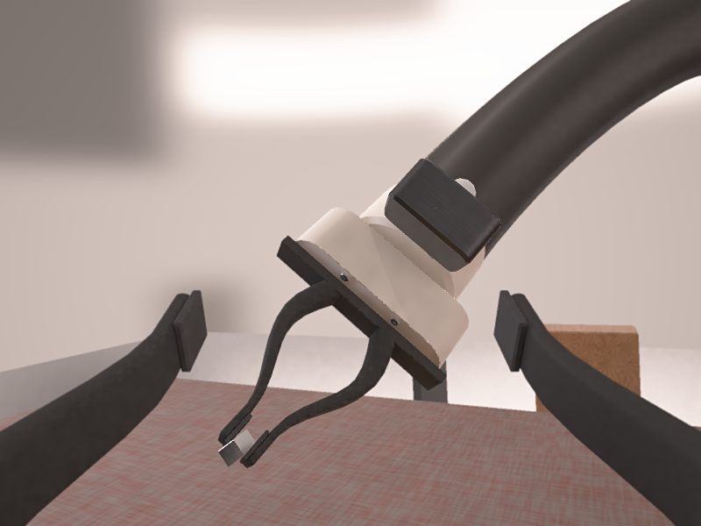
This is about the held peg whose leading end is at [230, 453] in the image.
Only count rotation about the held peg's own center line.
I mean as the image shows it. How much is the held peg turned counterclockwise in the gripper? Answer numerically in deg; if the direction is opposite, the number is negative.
-12
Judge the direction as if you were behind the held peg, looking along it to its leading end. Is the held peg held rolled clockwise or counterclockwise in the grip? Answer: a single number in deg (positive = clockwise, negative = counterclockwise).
-12
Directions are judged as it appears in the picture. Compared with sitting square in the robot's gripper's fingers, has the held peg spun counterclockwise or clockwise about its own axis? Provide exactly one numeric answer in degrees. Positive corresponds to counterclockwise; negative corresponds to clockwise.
-12
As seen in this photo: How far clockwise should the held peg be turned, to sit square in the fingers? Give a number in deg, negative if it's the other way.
-12
